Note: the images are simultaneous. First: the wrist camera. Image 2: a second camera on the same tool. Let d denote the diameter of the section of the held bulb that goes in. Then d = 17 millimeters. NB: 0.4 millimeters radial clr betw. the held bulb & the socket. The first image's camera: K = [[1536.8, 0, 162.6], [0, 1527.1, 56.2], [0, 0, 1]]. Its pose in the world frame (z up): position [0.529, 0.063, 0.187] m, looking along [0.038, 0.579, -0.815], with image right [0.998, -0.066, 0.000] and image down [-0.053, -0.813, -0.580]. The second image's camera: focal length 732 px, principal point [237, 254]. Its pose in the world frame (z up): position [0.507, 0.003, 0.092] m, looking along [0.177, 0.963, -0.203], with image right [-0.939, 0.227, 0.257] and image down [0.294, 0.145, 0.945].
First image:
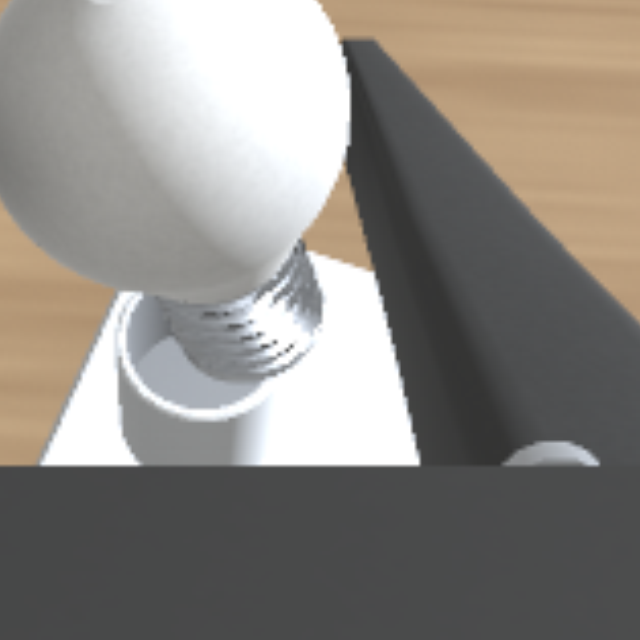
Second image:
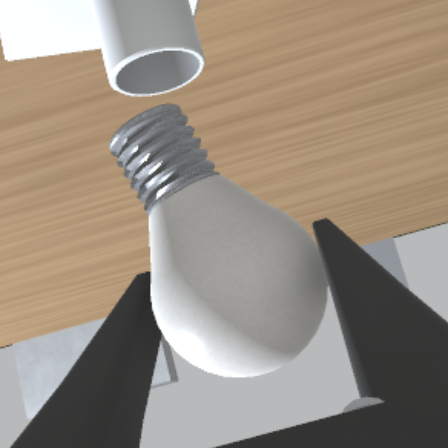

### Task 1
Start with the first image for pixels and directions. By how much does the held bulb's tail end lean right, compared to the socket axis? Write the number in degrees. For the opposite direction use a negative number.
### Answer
-15

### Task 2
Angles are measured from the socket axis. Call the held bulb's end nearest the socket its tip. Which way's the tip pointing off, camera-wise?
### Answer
Toward the camera.

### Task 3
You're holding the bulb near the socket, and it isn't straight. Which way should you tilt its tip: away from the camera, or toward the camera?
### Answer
away

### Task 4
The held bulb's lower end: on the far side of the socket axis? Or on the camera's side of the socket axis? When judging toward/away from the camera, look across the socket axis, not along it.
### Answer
camera's side

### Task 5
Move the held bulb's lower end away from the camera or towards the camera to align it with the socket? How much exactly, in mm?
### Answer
2.6 mm away

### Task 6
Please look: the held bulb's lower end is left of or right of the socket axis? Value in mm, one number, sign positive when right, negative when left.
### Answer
5.2

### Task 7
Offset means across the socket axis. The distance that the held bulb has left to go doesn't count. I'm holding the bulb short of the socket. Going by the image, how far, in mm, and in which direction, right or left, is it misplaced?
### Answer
5.2 mm, right
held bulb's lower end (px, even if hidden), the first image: [250, 318]
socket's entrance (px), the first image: [202, 338]
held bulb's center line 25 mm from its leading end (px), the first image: [195, 186]
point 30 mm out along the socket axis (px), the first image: [208, 210]
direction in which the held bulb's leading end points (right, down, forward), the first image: [0.25, 0.64, 0.72]
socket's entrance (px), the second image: [158, 73]
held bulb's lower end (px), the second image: [144, 126]
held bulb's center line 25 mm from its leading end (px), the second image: [206, 233]
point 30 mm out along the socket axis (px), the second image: [193, 209]
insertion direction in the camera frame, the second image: [-0.26, -0.94, 0.20]
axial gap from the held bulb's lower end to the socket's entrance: 11.5 mm
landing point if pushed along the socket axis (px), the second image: [131, 74]
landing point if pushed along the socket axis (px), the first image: [245, 362]

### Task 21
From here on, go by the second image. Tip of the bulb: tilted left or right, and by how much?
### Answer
Left by 16°

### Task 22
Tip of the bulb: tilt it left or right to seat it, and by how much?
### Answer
Right by 16°
